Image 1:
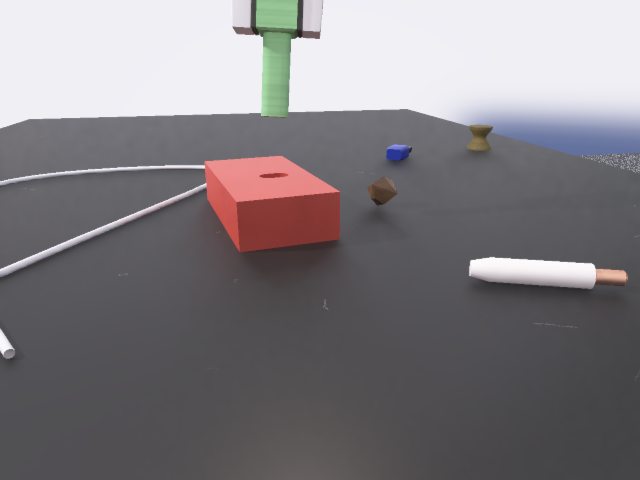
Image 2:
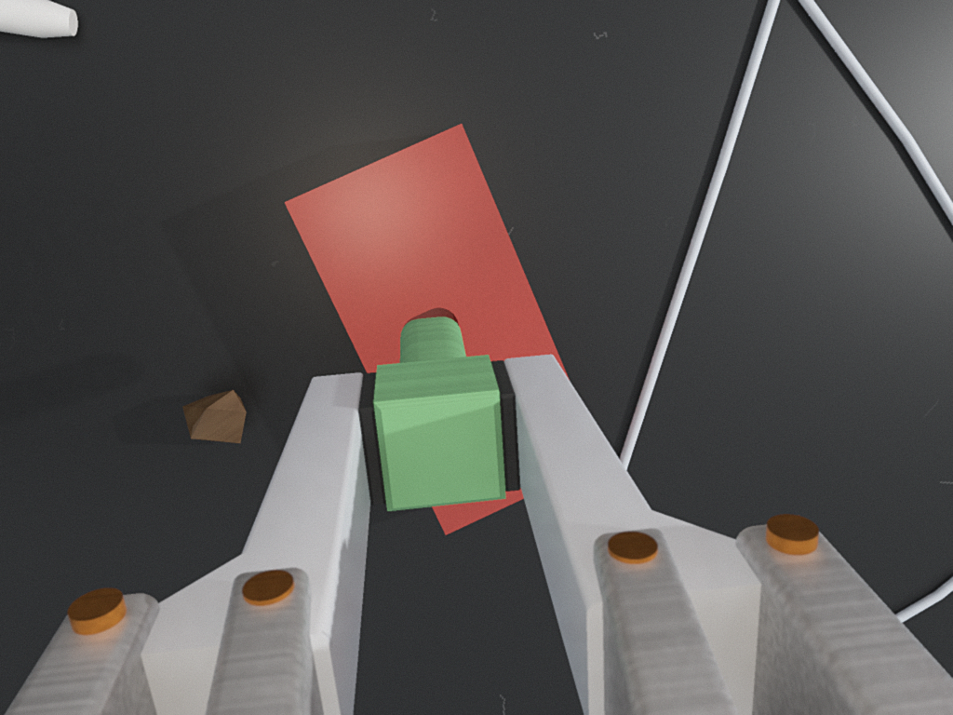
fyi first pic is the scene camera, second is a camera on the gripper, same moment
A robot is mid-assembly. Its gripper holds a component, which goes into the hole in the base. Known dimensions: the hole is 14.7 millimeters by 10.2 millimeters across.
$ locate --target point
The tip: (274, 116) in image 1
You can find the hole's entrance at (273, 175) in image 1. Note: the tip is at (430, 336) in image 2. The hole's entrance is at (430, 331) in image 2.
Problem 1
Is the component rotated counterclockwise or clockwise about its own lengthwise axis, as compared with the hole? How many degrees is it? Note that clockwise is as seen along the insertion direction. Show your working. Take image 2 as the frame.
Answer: Across its tip, its midline runs from (400, 339) to (460, 333)
Matched to the hole, that would run from (403, 348) to (458, 325)
So it's rolled about 19° clockwise
Final answer: Clockwise, 19 degrees

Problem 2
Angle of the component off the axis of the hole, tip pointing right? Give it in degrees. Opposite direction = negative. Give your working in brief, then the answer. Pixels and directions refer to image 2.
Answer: Tip at (430, 336)
50 mm back along its center line: (441, 443)
If it were straight, that would be at (456, 391)
The difference has a component of 15.6 px left
At about 6.65 px/mm, that's 15.6 / 6.65 = 2.3 mm
Its back end leans asin(2.3 / 50) = 3° that way, so its tip points right
Final answer: 3

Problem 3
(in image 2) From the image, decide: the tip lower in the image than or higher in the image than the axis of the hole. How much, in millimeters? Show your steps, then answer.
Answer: Tip at (430, 336), hole at (430, 331)
Gap along the axis ≈ 29.0 mm
Pushed straight in, it lands at (421, 317)
Its miss has a component of 14.4 px up in the image
Scale that way ≈ 4.0 px/mm
Offset = 14.4 / 4.0 = 3.6 mm
Final answer: Higher, 3.6 mm

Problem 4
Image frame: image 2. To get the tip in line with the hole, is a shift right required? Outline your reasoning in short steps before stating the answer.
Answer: Tip at (430, 336), hole at (430, 331)
Gap along the axis ≈ 29.0 mm
Pushed straight in, it lands at (421, 317)
Its miss has a component of 8.2 px left
Scale that way ≈ 4.04 px/mm
Offset = 8.2 / 4.04 = 2.0 mm
Final answer: Yes

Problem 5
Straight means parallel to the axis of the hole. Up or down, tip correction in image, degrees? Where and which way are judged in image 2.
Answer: Down 9°

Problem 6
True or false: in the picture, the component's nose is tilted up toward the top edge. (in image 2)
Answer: True
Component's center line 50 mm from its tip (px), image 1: (278, 4)
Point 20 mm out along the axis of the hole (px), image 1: (272, 135)
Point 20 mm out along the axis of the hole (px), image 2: (437, 345)
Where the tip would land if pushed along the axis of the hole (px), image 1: (276, 177)
